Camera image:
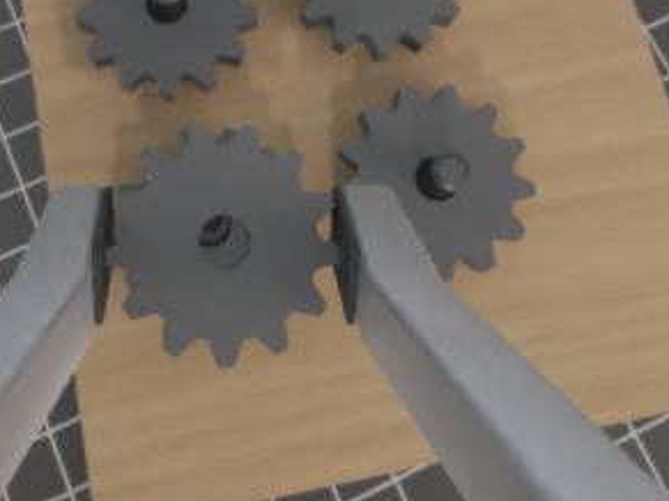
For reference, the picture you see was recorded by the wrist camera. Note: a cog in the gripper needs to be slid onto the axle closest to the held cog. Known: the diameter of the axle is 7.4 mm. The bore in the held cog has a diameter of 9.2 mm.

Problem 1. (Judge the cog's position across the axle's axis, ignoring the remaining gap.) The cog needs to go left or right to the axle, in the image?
Left

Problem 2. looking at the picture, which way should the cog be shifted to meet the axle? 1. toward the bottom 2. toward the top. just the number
2

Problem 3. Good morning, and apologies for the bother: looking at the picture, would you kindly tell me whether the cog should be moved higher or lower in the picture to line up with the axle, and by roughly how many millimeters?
Higher, by 5 mm

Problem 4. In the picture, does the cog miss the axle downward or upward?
It misses downward in the picture.
